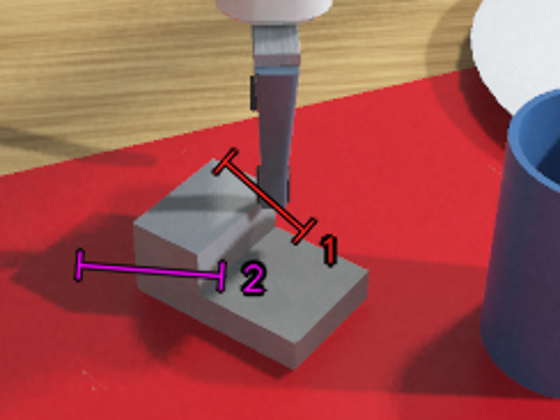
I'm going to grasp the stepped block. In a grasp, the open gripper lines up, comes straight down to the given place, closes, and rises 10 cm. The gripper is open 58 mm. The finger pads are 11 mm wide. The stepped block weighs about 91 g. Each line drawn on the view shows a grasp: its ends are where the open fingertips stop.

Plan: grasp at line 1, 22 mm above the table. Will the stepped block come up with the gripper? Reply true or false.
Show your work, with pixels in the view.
Open fingertips: (224, 161) and (304, 231)
Way in: clear.
The fingers overlap it by 14 mm from their tips.
They only catch its edge, so the first finger pushes it aside.
Answer: false
